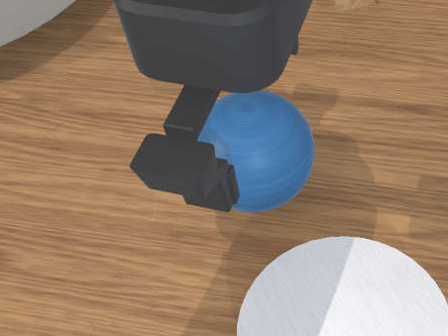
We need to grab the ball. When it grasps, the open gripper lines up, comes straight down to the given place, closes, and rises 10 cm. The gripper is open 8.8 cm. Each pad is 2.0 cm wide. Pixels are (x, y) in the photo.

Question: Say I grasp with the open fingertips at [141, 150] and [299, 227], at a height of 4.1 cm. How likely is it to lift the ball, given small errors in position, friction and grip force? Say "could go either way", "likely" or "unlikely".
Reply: unlikely
